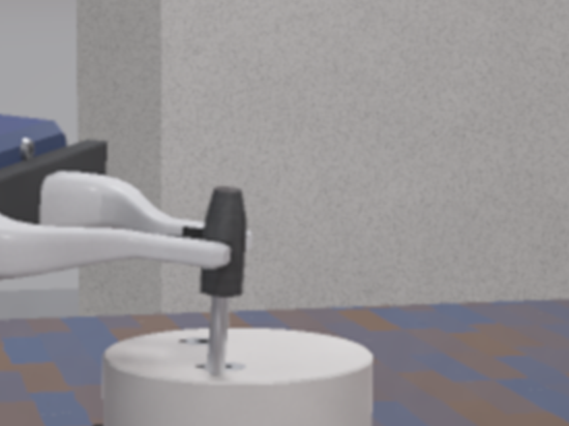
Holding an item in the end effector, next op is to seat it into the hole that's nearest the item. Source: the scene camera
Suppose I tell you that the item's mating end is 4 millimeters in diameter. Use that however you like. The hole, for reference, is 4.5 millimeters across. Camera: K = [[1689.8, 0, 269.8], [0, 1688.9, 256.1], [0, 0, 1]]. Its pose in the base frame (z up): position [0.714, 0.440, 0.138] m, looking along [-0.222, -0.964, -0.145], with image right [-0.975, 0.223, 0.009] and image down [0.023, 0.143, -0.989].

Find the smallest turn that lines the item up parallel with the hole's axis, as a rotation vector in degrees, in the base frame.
[5, 3, 0]

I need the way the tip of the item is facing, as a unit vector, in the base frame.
[0.04, -0.09, -1.00]

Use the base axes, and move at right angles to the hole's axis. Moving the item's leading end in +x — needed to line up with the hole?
no

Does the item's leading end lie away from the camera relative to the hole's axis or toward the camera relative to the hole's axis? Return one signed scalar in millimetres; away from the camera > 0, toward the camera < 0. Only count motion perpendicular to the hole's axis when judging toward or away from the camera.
-8.7

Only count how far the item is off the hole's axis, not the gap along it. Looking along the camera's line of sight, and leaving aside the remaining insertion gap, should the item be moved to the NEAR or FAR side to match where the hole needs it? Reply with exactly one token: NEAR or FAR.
FAR

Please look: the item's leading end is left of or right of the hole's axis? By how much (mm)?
left, 1.5 mm

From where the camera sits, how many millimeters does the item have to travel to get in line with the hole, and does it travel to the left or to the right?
1.5 mm, to the right

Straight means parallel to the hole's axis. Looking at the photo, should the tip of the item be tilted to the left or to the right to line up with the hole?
To the right.

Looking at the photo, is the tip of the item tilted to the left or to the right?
To the left.
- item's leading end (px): [215, 373]
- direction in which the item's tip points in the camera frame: [-0.07, 0.97, 0.22]
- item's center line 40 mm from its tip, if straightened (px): [216, 187]

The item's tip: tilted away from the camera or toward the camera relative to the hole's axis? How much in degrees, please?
away, 4.5°
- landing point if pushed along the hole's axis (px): [215, 375]
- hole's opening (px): [222, 366]
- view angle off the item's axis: 73.3°
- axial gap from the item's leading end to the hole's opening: 0.3 mm
